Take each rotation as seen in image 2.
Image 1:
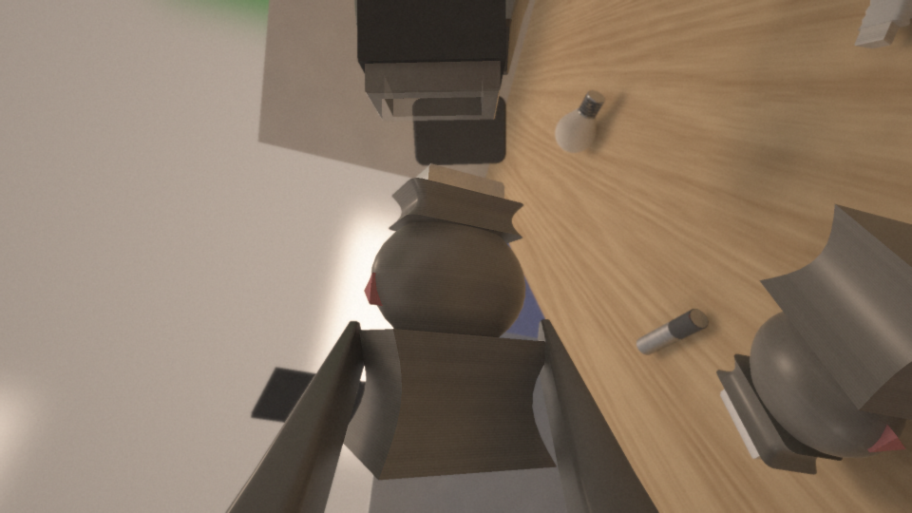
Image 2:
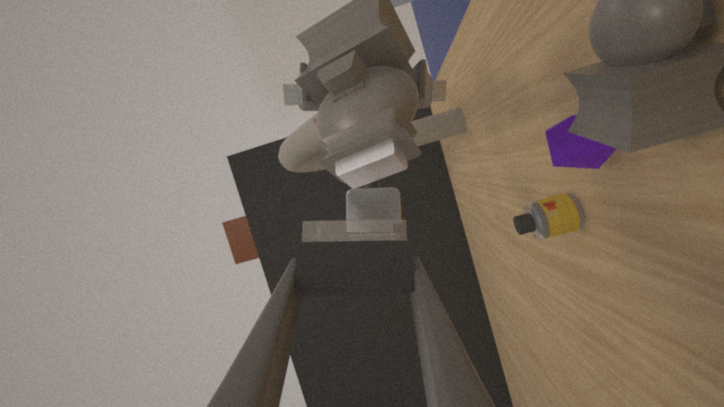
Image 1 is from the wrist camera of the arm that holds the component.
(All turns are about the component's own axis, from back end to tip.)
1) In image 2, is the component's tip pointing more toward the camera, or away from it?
toward
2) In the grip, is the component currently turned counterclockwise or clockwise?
counterclockwise
